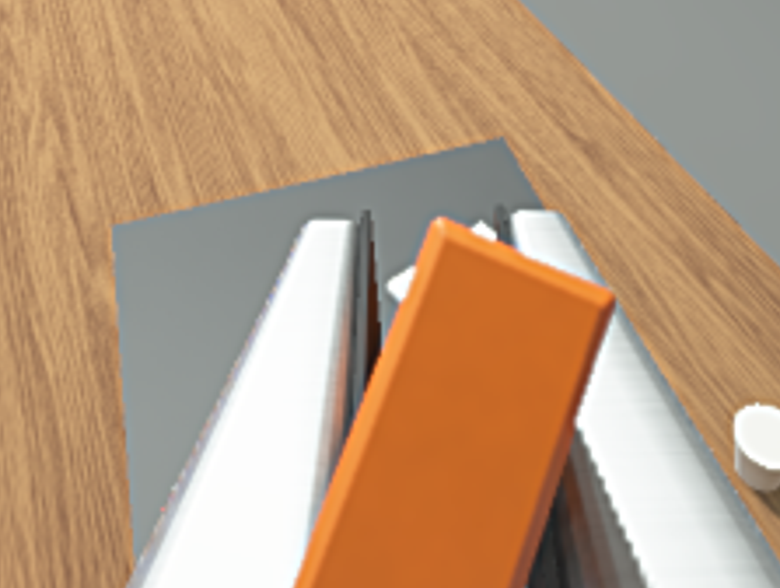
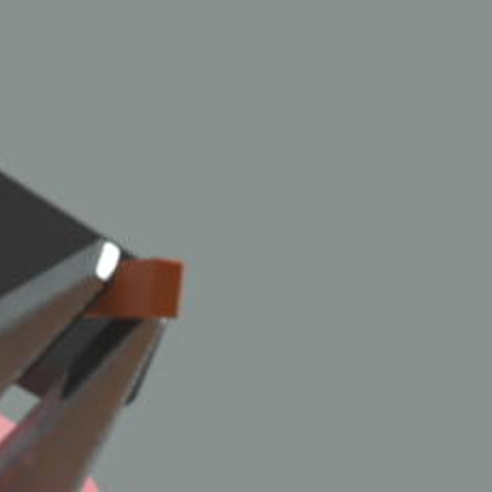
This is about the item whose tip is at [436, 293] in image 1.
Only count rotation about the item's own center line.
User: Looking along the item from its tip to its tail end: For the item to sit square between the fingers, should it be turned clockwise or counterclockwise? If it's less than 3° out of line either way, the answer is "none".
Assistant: Clockwise
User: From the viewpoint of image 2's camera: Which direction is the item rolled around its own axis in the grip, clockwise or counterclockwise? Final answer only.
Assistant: Counterclockwise
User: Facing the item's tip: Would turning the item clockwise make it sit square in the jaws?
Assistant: Yes
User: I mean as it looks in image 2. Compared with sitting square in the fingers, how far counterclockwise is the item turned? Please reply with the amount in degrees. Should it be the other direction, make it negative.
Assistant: 25
